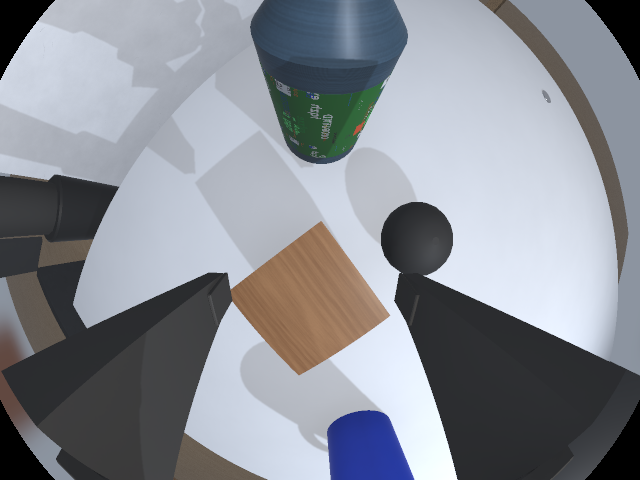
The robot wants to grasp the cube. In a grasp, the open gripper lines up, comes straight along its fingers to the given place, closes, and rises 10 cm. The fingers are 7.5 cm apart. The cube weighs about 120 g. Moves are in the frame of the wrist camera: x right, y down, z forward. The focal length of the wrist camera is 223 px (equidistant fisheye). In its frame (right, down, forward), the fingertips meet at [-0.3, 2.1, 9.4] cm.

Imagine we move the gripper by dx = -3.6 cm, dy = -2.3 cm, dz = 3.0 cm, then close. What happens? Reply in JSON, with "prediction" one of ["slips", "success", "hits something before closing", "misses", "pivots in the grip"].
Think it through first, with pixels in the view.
Open fingertips: [196, 236] and [317, 237]
Their height above the table: 3.5 cm
Way in: a finger hits the cube at [319, 268].
Answer: {"prediction": "hits something before closing"}

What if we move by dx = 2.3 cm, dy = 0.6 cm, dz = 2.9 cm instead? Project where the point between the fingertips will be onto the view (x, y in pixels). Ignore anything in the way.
[355, 288]

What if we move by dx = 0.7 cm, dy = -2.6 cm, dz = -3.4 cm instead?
[335, 223]

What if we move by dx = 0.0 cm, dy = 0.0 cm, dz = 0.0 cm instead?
[313, 288]
